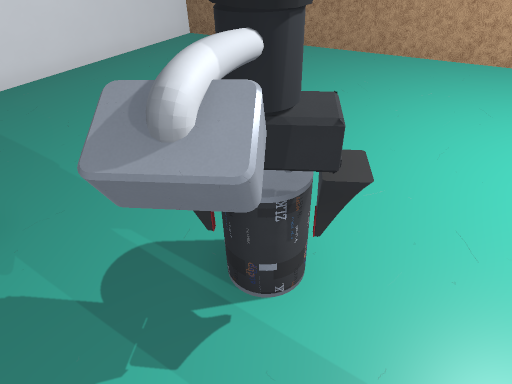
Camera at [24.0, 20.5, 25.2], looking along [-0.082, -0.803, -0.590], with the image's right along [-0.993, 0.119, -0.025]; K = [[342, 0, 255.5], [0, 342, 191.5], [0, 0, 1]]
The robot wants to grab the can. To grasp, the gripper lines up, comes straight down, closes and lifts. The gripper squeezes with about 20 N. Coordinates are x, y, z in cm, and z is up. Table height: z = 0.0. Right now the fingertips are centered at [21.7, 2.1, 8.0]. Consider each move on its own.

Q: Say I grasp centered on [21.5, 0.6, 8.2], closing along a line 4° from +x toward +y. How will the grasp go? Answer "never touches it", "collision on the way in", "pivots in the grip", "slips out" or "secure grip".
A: collision on the way in

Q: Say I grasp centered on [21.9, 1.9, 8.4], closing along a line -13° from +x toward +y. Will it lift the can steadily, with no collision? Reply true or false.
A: false
